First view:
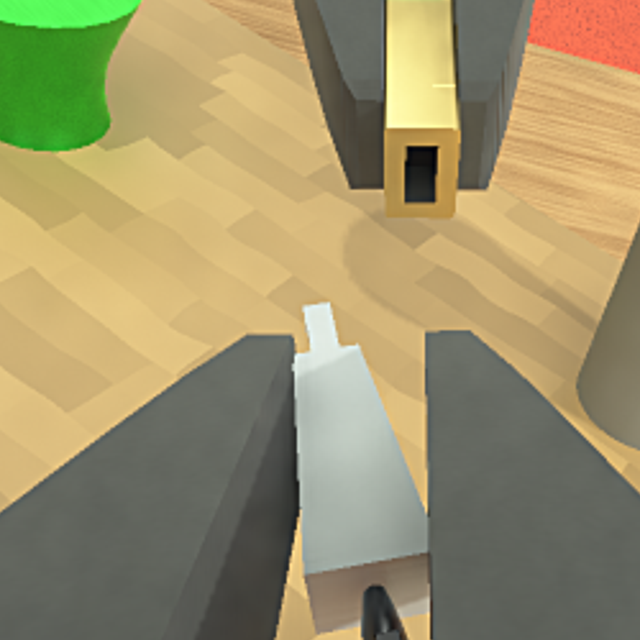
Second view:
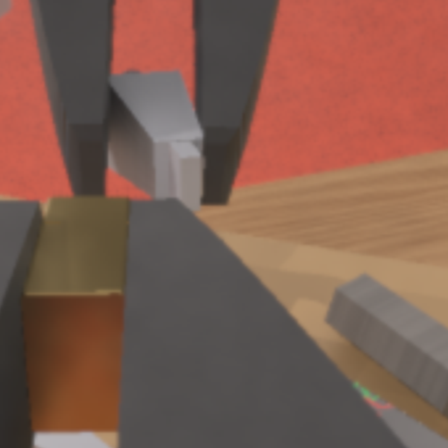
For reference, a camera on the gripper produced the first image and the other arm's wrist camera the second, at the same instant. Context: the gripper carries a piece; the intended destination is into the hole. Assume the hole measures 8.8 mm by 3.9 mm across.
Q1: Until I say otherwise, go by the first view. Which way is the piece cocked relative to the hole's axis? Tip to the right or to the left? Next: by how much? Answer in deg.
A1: 11.2° left
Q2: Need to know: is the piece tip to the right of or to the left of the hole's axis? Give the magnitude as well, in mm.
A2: 12 mm left
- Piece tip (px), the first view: (318, 327)
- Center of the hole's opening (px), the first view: (421, 175)
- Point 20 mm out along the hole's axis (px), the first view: (424, 304)
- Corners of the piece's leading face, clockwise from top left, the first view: (302, 305), (329, 301), (333, 347), (308, 351)
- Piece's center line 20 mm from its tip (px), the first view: (351, 482)
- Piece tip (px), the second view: (190, 184)
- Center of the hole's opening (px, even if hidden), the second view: (91, 258)
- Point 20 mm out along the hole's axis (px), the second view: (99, 197)
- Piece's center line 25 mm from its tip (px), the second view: (151, 131)
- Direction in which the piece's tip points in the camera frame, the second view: [0.20, 0.50, -0.85]
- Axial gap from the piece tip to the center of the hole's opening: 23 mm
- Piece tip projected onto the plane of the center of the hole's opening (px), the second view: (199, 254)
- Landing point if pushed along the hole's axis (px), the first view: (325, 172)
